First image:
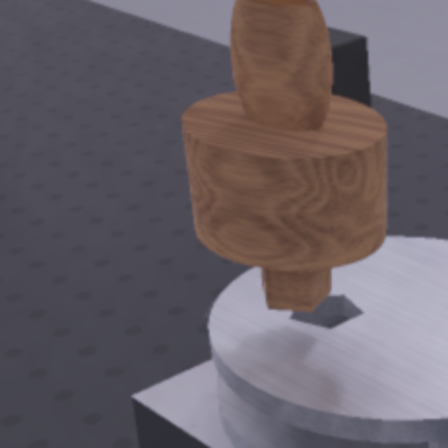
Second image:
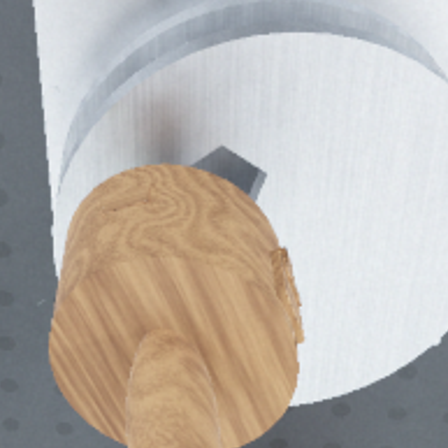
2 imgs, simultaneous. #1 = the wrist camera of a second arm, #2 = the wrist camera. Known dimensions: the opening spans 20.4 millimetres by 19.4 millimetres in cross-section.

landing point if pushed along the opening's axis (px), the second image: (172, 189)
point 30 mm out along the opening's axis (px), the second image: (234, 268)
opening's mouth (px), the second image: (220, 188)
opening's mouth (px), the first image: (325, 310)
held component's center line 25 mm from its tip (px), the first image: (289, 206)
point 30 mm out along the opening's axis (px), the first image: (321, 204)
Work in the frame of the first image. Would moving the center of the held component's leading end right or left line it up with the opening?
right
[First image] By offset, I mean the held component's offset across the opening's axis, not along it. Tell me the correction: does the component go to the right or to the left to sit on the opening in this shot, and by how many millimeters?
To the right, 7.8 millimeters
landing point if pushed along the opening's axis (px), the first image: (296, 323)
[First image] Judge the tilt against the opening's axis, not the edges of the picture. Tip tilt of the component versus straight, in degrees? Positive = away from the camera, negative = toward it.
+4°
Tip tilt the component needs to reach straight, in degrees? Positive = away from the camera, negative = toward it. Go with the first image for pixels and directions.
-4°
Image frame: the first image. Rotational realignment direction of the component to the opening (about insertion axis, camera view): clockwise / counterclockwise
clockwise
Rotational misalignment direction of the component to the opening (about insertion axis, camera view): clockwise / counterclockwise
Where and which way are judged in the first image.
counterclockwise
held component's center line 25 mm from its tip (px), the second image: (174, 285)
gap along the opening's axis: 8.2 mm
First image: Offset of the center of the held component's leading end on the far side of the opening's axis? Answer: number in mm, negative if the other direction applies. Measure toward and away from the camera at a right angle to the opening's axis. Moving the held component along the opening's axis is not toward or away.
-7.1
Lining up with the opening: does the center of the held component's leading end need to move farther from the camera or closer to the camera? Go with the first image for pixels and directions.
farther
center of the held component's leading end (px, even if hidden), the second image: (174, 209)
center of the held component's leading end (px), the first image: (295, 295)
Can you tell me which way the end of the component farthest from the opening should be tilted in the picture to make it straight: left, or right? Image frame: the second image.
Right
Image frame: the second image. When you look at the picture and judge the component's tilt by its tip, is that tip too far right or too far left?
The tip is too far right.
